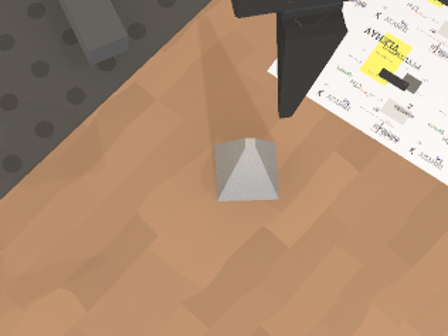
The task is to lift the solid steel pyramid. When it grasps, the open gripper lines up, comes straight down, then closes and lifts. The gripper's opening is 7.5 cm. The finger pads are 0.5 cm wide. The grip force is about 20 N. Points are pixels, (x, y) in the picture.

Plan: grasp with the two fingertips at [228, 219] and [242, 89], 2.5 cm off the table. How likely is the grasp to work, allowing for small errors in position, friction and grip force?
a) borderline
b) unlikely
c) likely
a
